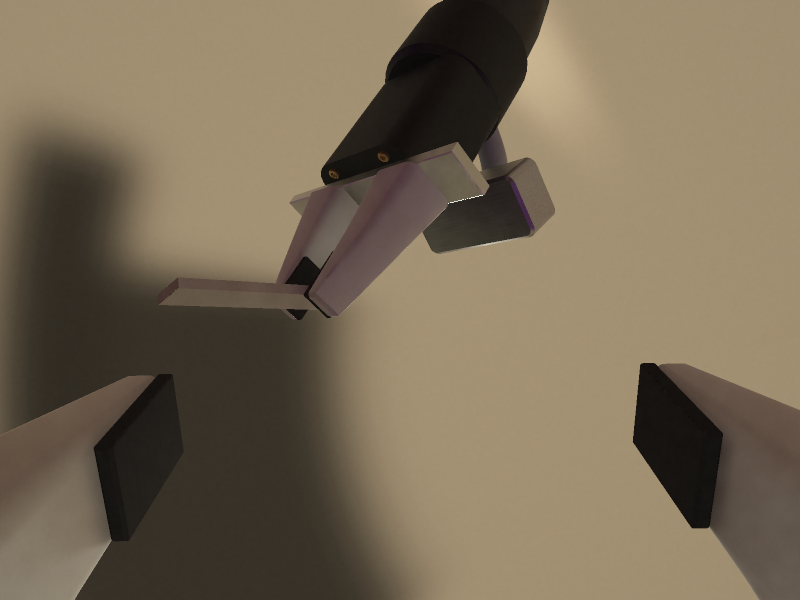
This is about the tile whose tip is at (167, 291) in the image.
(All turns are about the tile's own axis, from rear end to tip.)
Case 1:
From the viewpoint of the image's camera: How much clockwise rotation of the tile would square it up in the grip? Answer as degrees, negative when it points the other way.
15
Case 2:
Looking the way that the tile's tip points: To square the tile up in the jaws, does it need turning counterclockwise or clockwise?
counterclockwise
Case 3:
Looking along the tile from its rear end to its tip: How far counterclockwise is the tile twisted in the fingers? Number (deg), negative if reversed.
-15
